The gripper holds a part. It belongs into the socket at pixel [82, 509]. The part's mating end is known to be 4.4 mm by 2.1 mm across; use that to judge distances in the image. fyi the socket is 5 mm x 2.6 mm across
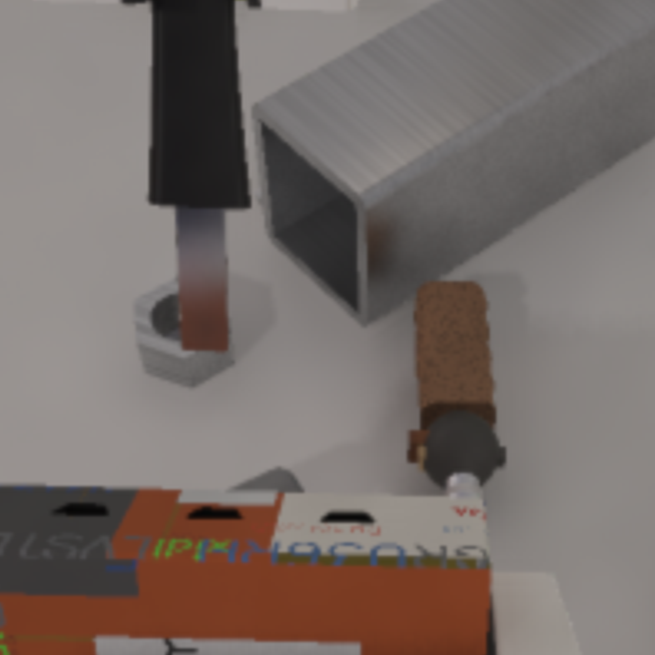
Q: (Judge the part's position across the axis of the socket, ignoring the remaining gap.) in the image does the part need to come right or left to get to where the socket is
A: left

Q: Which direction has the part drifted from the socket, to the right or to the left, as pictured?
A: It has drifted to the right.

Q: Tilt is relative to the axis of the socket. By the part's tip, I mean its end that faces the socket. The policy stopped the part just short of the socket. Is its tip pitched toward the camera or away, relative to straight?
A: Its tip is pitched away from the camera.

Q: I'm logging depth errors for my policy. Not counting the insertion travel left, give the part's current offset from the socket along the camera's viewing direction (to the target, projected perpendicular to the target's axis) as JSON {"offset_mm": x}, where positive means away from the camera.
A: {"offset_mm": 13}

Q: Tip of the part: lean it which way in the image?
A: Right

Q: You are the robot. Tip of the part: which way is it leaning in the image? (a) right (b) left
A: b

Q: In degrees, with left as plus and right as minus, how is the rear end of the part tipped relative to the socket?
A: -2°
